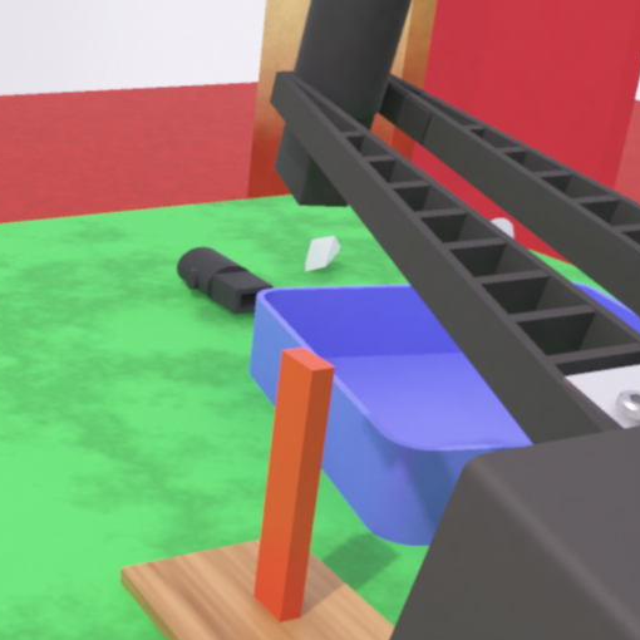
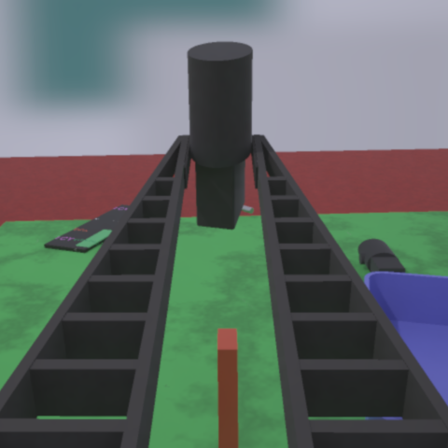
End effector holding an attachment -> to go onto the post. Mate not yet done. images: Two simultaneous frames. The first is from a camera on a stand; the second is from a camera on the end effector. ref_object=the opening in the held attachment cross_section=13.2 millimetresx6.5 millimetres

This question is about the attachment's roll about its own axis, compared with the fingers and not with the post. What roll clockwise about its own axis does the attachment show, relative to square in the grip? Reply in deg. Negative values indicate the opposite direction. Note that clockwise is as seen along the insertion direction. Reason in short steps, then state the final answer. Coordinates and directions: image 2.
Across its lower end, its midline runs from [203, 211] to [240, 215]
Square in the fingers, that would run from [203, 213] to [240, 213]
So it's rolled about 12° clockwise
Answer: 12

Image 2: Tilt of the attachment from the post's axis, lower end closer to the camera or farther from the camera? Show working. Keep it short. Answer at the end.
If it were straight, the attachment would be seen about 74° from end-on
It's seen about 60° from end-on
Its top leans 74 - 60 = 14° closer to the camera, so its lower end points farther from the camera
Answer: Farther

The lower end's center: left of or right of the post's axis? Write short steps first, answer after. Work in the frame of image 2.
Lower end at [221, 213], post at [227, 338]
Gap along the axis ≈ 37.7 mm
Pushed straight on, it lands at [223, 329]
Its miss has a component of 4.0 px left
Scale that way ≈ 3.23 px/mm
Offset = 4.0 / 3.23 = 1.2 mm
Answer: Left

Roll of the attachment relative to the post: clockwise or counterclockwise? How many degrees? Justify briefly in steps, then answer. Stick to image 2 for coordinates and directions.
Across its lower end, its midline runs from [203, 211] to [240, 215]
Matched to the post, that would run from [203, 213] to [240, 213]
So it's rolled about 12° clockwise
Answer: Clockwise, 12°

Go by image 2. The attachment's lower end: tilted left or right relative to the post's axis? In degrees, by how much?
0°

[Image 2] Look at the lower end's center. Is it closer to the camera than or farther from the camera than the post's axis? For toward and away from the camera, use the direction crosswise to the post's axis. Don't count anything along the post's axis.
Farther

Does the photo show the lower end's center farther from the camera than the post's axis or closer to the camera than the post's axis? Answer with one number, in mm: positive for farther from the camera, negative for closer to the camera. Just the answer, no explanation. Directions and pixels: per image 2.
5.4
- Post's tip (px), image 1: [308, 358]
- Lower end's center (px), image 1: [310, 187]
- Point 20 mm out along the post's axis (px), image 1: [318, 273]
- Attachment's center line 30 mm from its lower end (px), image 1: [347, 49]
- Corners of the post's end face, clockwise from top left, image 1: [281, 350], [304, 347], [335, 367], [312, 370]
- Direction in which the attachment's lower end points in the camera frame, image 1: [-0.12, 0.77, 0.62]
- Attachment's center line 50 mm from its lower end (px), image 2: [220, 53]
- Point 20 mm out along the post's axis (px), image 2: [226, 275]
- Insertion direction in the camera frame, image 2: [0.01, 0.99, 0.12]
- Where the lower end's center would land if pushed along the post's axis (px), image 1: [290, 350]
